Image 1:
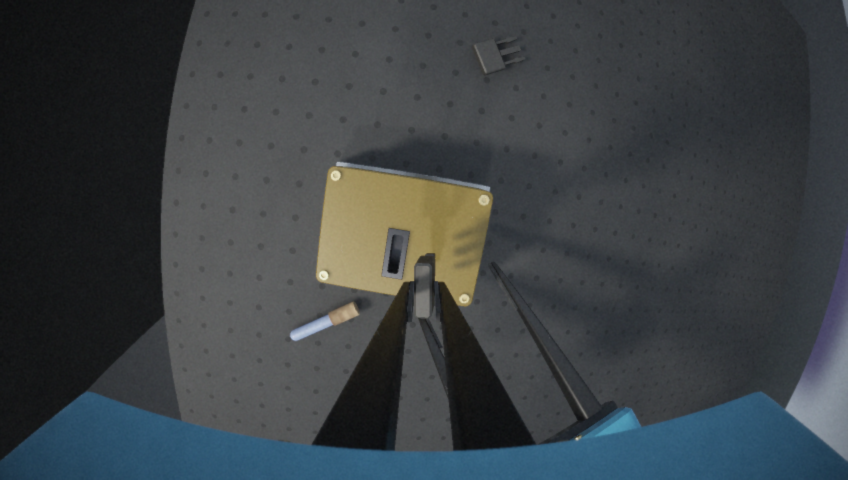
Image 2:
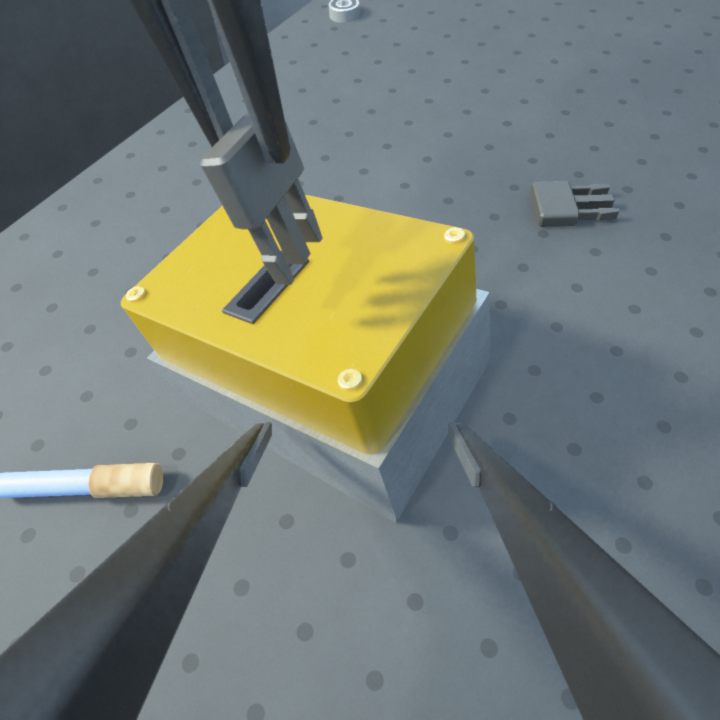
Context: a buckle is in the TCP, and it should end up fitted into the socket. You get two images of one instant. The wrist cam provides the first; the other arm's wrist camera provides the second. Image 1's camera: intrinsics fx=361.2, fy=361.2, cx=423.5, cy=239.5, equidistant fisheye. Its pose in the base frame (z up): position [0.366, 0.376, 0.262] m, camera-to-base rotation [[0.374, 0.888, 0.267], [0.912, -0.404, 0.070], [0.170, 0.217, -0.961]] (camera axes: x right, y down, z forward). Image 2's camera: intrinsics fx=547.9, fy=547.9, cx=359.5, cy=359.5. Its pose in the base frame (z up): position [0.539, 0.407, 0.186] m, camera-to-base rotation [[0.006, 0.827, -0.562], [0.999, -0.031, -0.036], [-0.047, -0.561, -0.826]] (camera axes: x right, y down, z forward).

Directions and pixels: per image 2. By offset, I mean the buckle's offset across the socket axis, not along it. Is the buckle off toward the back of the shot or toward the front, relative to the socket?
Toward the front

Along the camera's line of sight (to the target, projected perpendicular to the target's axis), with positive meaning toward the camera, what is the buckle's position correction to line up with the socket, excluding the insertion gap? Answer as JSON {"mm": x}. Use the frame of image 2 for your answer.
{"mm": -17}

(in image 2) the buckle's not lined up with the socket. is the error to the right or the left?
to the right

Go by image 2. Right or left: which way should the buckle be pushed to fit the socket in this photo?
It should be pushed to the left.

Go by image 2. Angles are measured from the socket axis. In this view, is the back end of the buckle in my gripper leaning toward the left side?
Yes

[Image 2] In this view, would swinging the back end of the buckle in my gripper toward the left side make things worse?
Yes

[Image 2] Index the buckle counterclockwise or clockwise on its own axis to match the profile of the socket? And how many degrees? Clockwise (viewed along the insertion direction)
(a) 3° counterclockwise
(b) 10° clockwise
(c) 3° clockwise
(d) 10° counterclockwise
b

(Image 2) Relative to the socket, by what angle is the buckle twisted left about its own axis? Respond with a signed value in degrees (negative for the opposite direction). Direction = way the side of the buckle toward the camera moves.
-10

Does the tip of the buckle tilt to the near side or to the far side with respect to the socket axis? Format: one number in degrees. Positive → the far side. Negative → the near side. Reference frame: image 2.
-5
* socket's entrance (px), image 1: [395, 254]
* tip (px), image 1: [430, 270]
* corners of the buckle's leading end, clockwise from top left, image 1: [426, 253], [435, 253], [435, 288], [426, 288]
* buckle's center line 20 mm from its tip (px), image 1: [426, 281]
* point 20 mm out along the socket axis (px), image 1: [392, 263]
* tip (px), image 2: [300, 260]
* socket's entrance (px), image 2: [265, 282]
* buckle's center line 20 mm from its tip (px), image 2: [270, 195]
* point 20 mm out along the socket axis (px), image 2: [242, 231]
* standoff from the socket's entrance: 17 mm
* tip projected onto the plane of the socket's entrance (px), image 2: [316, 303]
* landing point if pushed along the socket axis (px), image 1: [430, 263]

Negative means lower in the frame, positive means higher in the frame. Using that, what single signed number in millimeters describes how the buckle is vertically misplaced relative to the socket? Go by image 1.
-5 mm

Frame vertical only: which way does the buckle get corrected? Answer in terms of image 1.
Toward the top
